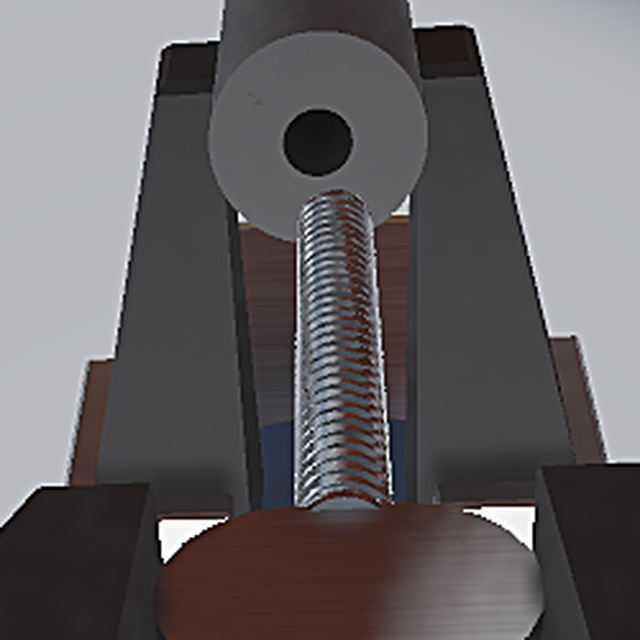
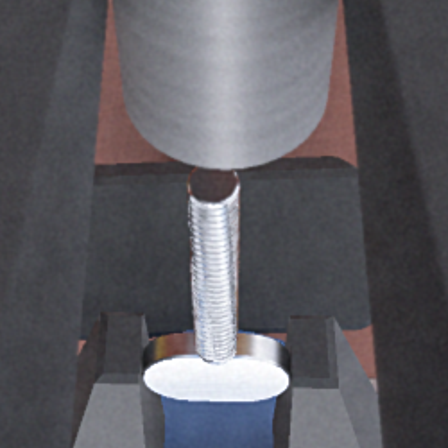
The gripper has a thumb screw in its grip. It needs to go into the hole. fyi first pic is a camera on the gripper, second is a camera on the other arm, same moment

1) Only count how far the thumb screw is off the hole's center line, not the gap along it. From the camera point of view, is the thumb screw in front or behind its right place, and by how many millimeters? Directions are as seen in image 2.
Behind, 1.2 mm

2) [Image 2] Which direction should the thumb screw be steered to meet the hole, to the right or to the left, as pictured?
It should be steered to the right.

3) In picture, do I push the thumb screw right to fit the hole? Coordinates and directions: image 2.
Yes
